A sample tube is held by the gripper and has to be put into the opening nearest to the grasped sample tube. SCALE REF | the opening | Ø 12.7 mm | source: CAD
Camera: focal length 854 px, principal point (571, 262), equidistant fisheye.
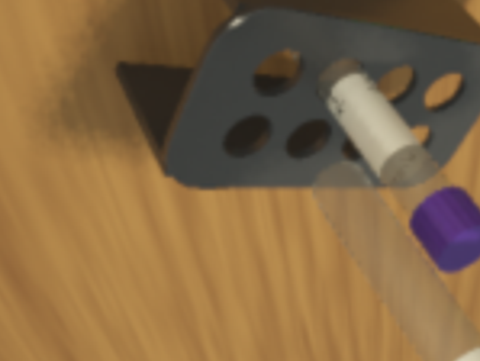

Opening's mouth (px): (278, 74)
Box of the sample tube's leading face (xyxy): [313, 161, 357, 198]
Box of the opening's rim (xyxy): [252, 50, 304, 97]
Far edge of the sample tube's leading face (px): (343, 192)
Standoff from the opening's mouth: 30.2 mm
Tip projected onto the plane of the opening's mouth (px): (275, 90)
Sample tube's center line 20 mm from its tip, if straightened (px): (383, 250)
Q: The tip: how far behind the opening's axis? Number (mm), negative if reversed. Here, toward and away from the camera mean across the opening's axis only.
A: 3.7
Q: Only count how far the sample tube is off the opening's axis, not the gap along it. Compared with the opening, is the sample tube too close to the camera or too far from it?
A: Too far
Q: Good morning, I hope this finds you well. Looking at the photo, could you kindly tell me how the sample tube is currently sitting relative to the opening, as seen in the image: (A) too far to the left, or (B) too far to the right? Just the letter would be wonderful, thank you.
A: A
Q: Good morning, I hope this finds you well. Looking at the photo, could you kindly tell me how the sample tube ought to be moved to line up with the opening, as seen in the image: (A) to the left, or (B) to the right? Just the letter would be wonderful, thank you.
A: B
